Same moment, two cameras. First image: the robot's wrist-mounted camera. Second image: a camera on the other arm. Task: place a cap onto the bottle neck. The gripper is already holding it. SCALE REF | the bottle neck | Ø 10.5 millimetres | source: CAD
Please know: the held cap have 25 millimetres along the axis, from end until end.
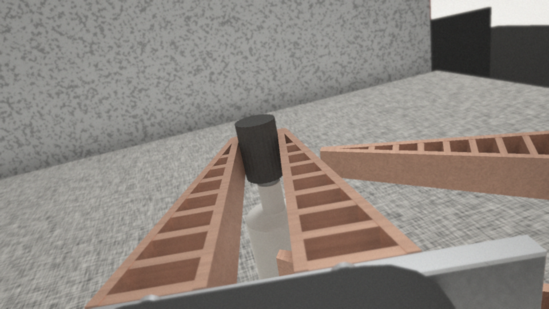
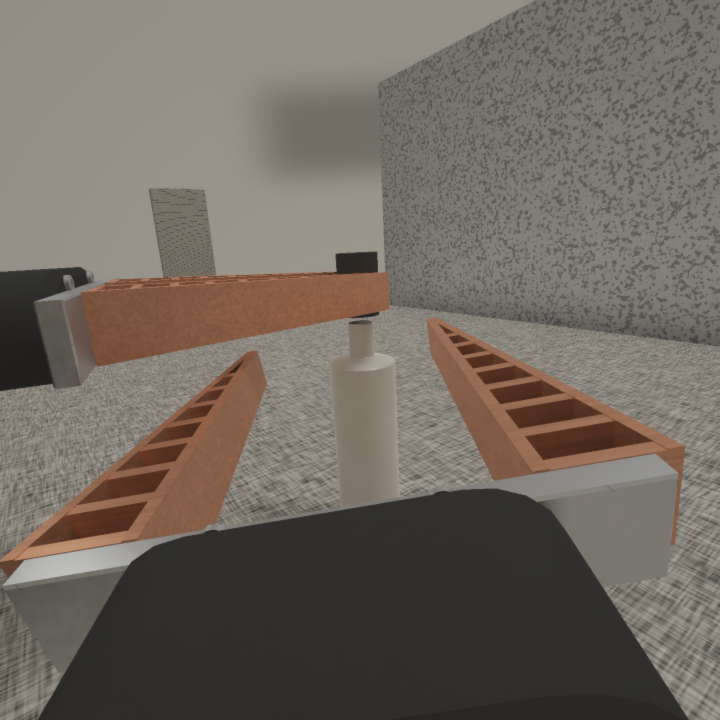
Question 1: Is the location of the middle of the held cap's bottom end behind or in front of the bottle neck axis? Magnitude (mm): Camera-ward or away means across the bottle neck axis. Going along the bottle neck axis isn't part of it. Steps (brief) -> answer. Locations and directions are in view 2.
View 2: leading end at (359, 314), bottle neck at (360, 322)
View 1: leading end at (265, 175), bottle neck at (268, 181)
Let g be the gap along the axis, d the offset away from view 2's camera, and s the offset to the right in view 2
s ≈ -0.2 mm
In view 2 it looks 3.1 mm out along the axis: 0.98 g + 0.17 d = 3.1
In view 1 it looks -0.7 mm across the axis (right is positive): -0.9 d + 0.43 s = -0.7
Solving: g = 3.0 mm, d = 0.7 mm
Answer: 0.7 mm behind
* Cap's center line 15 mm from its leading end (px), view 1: (259, 143)
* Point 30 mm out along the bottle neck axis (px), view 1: (255, 116)
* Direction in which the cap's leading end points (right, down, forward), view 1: [0.18, 0.92, 0.36]
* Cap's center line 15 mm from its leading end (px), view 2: (357, 278)
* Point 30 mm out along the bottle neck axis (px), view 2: (356, 247)
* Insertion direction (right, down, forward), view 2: [0.05, 0.96, 0.26]
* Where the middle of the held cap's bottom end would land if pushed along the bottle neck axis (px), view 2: (359, 322)
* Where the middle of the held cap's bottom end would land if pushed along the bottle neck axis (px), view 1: (267, 181)
